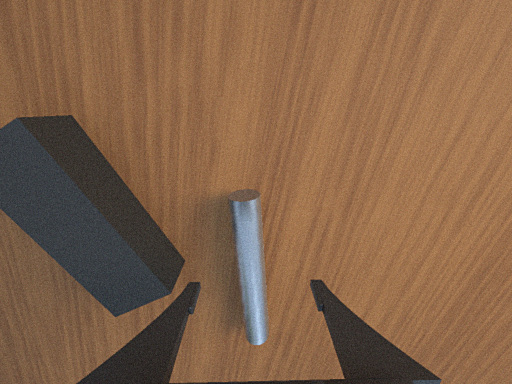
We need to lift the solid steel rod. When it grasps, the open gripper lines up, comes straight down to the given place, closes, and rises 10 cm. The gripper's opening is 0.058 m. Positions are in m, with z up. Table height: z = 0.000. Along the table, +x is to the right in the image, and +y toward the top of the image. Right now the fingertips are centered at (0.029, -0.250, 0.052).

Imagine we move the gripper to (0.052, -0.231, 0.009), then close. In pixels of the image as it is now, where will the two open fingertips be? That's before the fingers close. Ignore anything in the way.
(245, 214) and (330, 212)

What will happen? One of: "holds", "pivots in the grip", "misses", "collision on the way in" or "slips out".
collision on the way in

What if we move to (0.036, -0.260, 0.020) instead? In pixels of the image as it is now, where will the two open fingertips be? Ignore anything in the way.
(223, 259) and (307, 258)

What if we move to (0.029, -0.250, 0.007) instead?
(214, 236) and (294, 235)
